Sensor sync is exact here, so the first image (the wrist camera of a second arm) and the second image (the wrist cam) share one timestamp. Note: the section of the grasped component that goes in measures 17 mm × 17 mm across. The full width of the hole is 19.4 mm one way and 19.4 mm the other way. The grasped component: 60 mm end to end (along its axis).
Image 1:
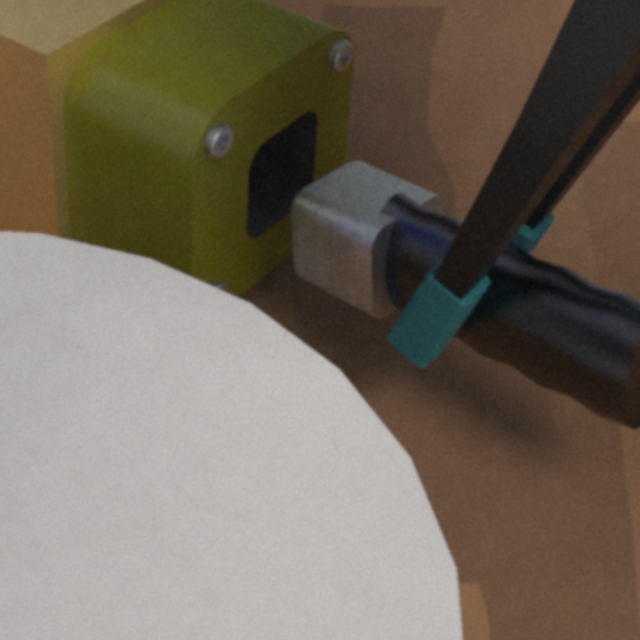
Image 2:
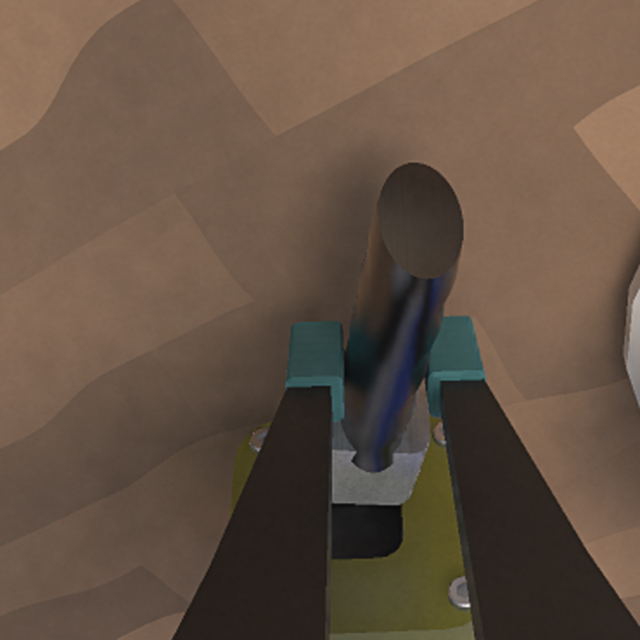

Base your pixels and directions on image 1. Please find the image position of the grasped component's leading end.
[327, 217]
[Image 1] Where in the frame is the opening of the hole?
[282, 175]
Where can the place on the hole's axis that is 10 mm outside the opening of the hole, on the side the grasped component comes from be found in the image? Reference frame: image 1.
[331, 197]
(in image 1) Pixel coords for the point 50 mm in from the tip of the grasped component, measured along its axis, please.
[584, 342]
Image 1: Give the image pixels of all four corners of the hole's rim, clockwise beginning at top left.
[249, 152], [319, 102], [312, 195], [245, 247]
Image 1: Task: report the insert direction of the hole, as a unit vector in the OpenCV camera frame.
[-0.77, -0.39, 0.50]
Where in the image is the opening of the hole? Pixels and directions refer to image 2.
[345, 508]
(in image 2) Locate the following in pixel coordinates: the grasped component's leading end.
[358, 458]
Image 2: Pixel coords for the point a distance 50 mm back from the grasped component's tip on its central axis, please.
[407, 269]
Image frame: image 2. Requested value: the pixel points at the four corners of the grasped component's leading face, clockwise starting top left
[310, 413], [404, 418], [409, 505], [309, 501]
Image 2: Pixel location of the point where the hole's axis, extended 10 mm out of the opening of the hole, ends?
[342, 474]
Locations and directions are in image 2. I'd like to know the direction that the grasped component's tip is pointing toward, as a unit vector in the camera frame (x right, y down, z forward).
[-0.13, 0.64, 0.75]
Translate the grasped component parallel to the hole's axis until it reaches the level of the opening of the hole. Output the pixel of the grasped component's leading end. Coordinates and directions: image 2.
[360, 497]
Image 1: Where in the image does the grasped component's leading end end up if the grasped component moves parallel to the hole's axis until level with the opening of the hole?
[272, 192]
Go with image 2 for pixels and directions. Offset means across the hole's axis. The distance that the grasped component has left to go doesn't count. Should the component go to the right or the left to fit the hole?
It should go to the left.
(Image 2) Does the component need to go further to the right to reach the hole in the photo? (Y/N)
N
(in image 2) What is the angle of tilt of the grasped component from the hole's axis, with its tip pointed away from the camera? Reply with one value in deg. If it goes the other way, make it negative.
+7.4
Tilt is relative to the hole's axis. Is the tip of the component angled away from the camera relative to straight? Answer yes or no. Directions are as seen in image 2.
yes
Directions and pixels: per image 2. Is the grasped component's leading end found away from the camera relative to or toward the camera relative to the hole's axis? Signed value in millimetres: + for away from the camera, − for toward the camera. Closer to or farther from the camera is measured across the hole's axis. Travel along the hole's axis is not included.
+2.0
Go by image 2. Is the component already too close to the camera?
No
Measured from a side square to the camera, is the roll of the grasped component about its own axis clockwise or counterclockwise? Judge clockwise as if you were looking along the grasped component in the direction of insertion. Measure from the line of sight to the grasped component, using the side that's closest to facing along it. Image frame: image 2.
Counterclockwise
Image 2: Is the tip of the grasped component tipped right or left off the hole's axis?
Left
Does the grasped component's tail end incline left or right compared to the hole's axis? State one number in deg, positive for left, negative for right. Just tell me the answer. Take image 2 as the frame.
-8.7
